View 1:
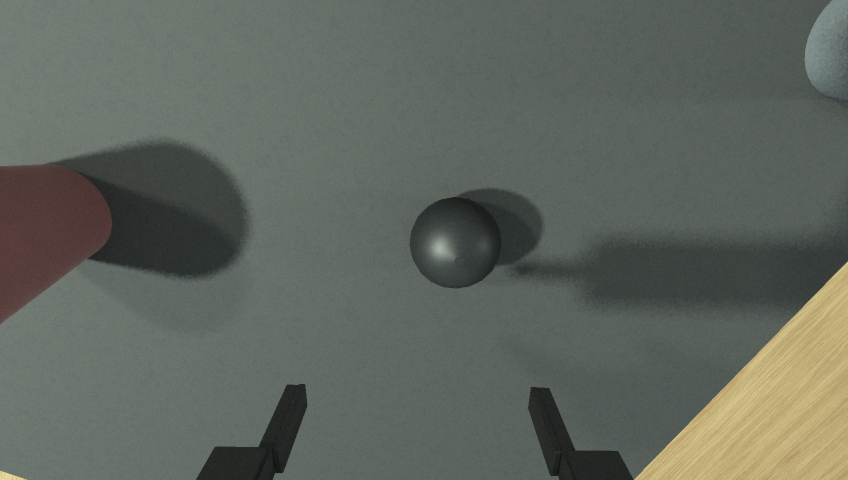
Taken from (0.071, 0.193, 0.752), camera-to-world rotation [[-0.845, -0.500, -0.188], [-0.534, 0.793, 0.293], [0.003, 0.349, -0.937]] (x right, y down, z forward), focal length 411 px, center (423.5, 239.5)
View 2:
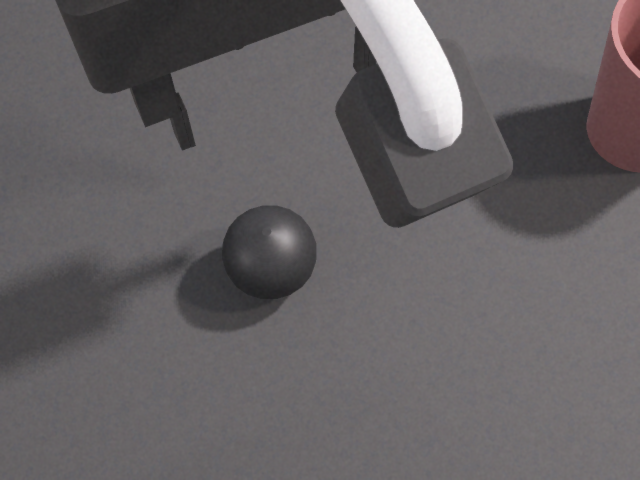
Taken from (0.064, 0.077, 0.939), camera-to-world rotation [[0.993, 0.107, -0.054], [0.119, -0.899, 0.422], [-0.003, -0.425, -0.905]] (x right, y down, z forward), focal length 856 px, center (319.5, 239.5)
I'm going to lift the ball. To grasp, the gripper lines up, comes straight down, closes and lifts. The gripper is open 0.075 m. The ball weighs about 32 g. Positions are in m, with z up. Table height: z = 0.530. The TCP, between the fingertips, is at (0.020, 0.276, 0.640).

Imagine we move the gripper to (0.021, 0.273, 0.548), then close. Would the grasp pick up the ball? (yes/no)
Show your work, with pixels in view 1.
Open fingertips: (352, 271) and (489, 273)
Their height above the table: 0.018 m
Way in: clear.
The fingers overlap it by 0.024 m from their tips.
They only catch its edge, so the first finger pushes it aside.
Answer: no

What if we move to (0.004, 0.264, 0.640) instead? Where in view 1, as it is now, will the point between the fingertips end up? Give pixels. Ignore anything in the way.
(478, 392)
